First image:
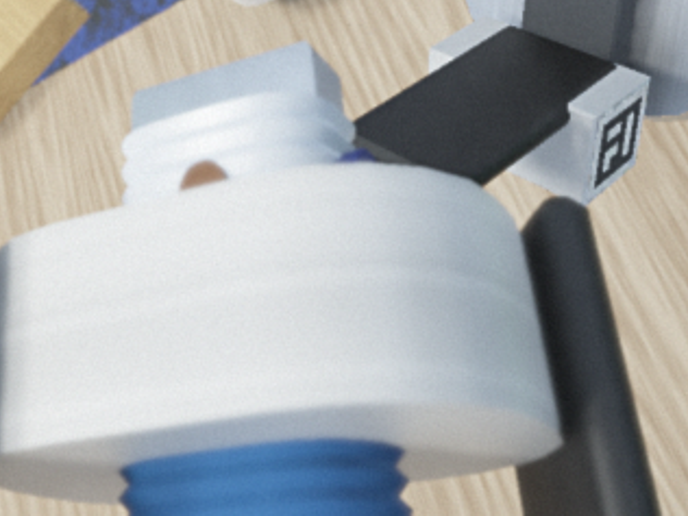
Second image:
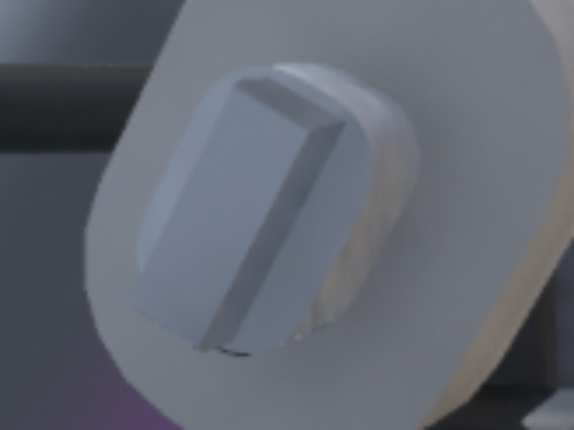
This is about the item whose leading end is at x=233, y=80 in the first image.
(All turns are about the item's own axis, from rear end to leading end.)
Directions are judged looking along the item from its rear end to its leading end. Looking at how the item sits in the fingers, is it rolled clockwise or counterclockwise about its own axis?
counterclockwise

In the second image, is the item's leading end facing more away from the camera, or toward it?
toward

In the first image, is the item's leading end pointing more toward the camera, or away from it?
away

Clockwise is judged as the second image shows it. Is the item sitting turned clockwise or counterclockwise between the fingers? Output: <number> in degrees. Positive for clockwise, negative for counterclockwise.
31
